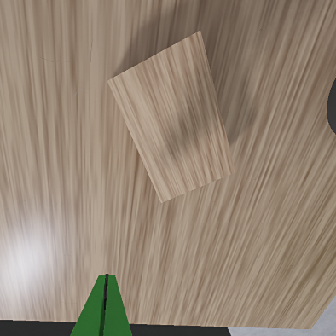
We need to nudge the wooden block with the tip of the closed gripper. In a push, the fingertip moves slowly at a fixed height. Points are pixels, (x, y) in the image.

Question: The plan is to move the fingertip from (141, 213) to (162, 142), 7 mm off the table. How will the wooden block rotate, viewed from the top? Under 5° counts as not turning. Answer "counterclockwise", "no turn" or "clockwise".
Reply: counterclockwise
